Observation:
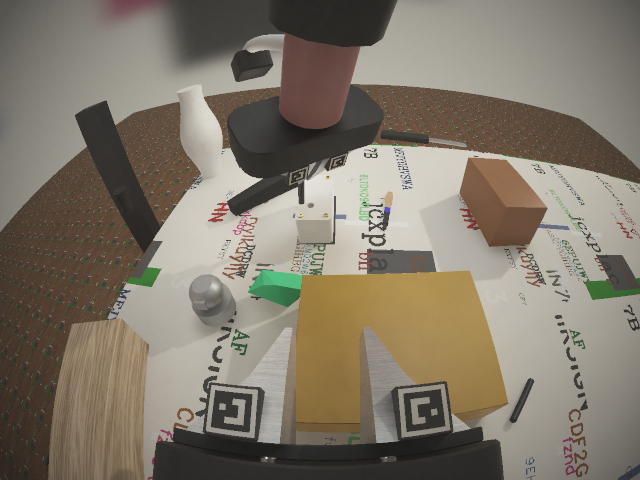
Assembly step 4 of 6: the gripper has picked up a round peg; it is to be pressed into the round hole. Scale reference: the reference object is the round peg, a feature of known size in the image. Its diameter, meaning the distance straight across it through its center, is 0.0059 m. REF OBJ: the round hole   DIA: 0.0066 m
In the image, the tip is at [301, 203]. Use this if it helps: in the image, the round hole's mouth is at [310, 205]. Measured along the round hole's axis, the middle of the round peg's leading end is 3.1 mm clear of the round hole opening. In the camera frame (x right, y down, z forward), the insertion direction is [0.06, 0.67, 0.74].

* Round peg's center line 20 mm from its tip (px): [301, 186]
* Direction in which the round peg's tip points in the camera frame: [-0.05, 0.70, 0.71]
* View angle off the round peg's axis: 52°
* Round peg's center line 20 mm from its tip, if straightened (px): [298, 187]
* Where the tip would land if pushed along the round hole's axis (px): [301, 205]

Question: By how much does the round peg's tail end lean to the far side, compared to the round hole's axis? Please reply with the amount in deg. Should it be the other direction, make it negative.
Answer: 2

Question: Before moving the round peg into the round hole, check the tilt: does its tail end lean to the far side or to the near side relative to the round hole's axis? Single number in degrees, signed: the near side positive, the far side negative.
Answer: -2

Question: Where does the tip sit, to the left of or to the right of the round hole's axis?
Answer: Left

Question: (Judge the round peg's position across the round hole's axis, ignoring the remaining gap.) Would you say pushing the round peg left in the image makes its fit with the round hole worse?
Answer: Yes

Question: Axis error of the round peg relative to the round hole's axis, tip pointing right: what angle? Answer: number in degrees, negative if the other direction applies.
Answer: -7

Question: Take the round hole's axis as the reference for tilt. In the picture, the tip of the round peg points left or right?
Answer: left
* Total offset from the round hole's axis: 9 mm
